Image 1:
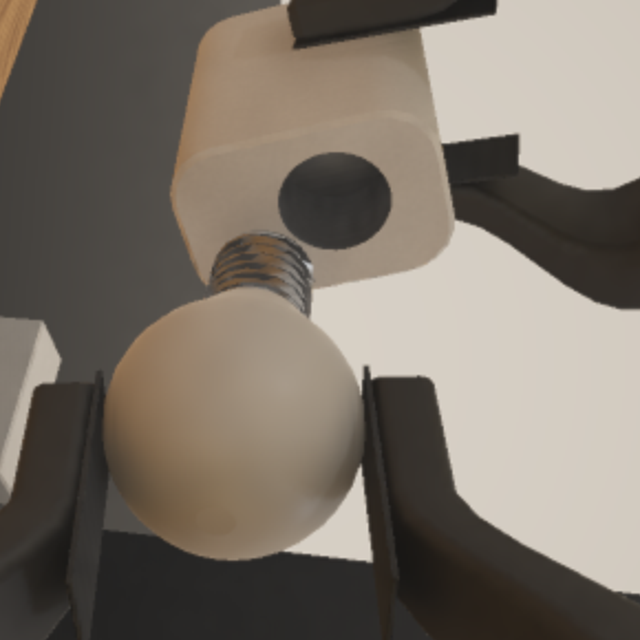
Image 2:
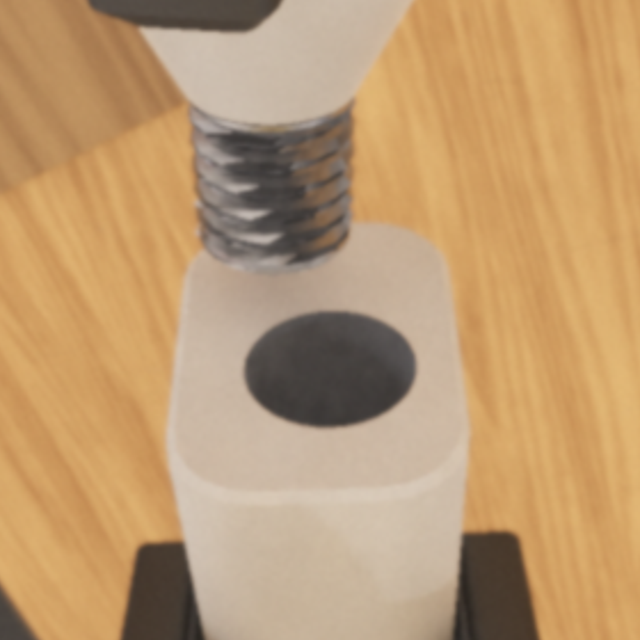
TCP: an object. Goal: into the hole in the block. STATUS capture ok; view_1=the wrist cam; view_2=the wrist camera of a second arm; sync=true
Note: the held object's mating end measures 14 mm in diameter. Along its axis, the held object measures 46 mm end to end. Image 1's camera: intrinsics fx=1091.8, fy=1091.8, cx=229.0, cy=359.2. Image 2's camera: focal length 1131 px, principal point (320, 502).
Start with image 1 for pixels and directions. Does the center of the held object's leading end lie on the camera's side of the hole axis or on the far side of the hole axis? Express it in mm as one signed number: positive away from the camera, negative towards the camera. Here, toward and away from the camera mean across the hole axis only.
+7
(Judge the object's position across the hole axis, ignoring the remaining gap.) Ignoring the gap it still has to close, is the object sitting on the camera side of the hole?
No
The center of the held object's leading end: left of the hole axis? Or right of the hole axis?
left
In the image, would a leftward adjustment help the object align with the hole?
No
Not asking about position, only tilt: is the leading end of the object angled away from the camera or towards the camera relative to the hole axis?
away
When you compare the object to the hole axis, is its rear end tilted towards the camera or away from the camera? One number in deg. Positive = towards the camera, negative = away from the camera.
+2
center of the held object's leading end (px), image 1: (263, 272)
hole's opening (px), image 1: (334, 202)
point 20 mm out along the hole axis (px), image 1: (337, 290)
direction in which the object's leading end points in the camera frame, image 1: [0.13, -0.61, 0.78]
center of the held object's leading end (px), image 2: (275, 234)
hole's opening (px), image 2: (330, 366)
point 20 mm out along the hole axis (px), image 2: (320, 163)
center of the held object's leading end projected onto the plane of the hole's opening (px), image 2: (279, 290)
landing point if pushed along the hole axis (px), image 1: (265, 246)
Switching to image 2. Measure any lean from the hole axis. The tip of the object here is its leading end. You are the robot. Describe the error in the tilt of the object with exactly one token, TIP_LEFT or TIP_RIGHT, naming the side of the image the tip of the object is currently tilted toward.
TIP_LEFT
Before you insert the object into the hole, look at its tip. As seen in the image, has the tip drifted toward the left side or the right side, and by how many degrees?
The left side, 3 degrees
